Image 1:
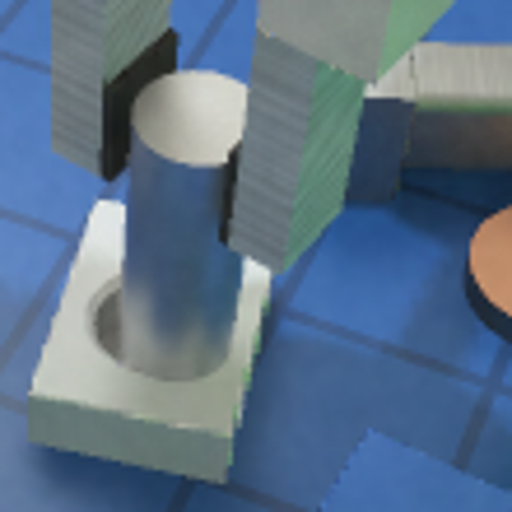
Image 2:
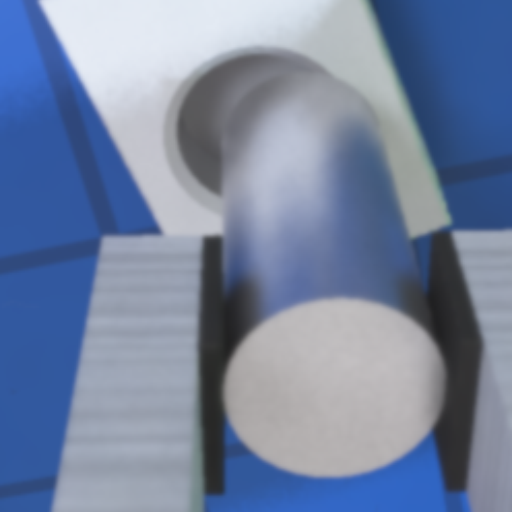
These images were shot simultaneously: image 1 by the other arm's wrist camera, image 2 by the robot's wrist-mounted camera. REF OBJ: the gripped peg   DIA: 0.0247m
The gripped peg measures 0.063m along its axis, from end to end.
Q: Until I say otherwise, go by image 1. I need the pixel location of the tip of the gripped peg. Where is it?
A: [174, 336]
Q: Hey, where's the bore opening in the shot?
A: [153, 319]
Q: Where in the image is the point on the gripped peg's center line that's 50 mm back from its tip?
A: [193, 167]
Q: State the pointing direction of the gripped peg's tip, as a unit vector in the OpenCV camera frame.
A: [-0.03, 0.57, 0.82]
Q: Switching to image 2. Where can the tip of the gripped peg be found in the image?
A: [302, 147]
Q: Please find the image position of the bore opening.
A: [259, 138]
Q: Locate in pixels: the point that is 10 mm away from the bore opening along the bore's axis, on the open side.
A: [260, 167]
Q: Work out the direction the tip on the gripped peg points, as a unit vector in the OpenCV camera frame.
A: [-0.02, -0.54, 0.84]
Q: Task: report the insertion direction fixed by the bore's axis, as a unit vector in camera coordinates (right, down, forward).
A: [0.00, -0.54, 0.84]
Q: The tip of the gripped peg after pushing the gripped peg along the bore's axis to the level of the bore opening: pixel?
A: [302, 146]
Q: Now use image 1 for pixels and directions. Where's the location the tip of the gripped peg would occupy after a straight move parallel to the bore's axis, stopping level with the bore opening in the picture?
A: [174, 337]
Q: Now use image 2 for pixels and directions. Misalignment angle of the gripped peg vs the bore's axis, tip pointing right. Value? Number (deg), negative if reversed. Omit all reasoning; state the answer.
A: -0.8
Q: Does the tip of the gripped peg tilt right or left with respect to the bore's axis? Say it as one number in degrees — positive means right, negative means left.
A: -0.8
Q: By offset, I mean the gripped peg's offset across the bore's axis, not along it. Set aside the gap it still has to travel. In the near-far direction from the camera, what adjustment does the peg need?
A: Move it nearer the camera.
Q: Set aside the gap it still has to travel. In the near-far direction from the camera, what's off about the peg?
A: It's too far from the camera.
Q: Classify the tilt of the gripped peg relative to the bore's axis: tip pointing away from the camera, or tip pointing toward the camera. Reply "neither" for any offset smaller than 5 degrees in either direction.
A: neither
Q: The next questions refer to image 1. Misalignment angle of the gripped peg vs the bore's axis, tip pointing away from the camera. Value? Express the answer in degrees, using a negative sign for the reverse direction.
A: 0.4
